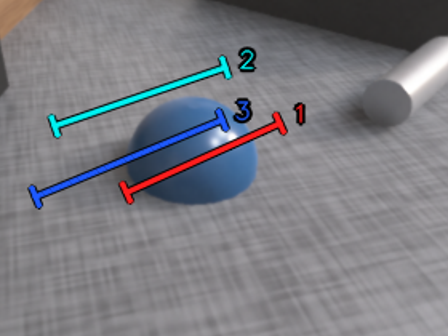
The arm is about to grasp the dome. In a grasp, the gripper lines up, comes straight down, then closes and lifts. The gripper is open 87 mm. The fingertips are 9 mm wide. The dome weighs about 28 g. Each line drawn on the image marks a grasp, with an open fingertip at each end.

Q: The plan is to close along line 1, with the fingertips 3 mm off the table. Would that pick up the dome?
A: Yes
